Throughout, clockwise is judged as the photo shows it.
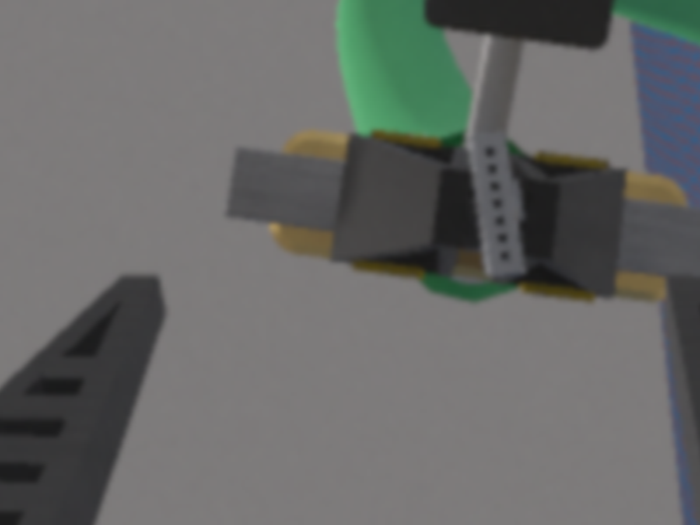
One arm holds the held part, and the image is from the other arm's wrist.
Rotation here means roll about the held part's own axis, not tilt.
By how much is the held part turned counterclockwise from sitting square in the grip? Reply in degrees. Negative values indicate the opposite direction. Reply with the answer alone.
15
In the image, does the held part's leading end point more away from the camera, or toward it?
toward
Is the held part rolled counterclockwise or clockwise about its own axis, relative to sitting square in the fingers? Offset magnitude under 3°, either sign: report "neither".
counterclockwise
